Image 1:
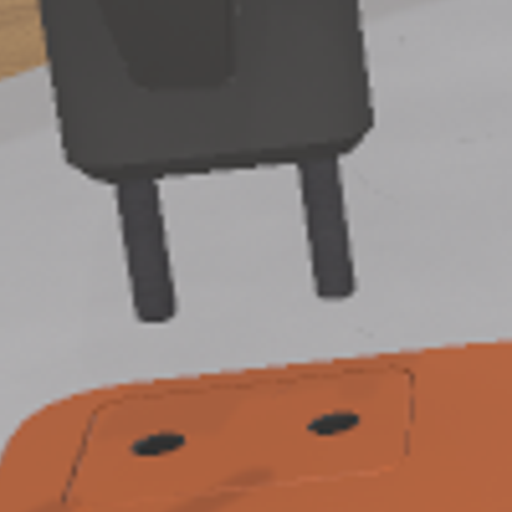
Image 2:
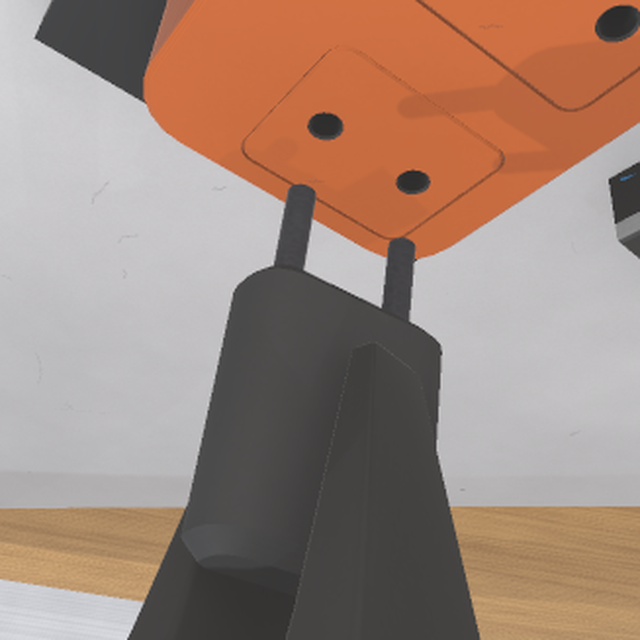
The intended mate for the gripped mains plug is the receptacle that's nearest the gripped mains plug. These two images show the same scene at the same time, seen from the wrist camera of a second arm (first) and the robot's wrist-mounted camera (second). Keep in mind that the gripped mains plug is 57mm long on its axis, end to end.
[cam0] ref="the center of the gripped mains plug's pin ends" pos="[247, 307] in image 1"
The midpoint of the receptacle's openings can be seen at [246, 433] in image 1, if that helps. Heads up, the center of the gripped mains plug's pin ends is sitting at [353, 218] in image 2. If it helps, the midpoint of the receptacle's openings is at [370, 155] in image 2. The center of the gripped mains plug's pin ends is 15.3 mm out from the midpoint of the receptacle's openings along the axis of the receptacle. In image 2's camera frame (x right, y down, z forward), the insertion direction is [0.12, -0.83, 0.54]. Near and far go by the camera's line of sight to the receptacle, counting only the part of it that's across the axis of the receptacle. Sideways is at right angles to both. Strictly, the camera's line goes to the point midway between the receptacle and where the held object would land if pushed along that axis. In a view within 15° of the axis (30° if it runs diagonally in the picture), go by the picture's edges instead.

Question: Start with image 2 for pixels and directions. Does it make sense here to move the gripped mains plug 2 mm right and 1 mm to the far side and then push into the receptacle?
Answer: No. Tilt the gripped mains plug's rear end 2° right and 3° to the near side, pivoting on its tip. Roll it 4° clockwise, as seen from its rear end. Then make that move, and slide it straight in.
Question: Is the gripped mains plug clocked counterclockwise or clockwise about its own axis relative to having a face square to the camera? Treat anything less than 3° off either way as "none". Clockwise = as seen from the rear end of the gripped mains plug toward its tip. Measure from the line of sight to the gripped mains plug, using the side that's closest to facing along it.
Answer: clockwise
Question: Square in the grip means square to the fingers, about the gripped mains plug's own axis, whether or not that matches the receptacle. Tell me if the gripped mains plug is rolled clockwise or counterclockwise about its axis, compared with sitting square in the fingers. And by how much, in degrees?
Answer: counterclockwise, 15°
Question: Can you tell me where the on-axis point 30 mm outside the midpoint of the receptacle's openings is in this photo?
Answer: [360, 301]
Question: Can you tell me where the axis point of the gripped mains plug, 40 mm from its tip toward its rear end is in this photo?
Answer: [321, 458]
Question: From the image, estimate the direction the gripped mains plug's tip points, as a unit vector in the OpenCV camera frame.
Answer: [0.16, -0.85, 0.50]
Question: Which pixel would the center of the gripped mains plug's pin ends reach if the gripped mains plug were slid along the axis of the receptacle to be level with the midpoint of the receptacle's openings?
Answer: [359, 148]
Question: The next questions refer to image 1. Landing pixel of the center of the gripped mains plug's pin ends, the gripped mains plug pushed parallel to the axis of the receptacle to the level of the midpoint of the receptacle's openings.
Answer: [268, 430]
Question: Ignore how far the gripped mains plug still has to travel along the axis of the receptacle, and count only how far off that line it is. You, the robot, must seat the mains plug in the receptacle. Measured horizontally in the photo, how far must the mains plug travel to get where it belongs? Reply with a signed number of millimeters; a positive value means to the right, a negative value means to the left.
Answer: -2 mm
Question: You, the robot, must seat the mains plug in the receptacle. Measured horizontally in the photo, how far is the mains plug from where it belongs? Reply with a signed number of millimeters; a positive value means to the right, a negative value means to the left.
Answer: +2 mm
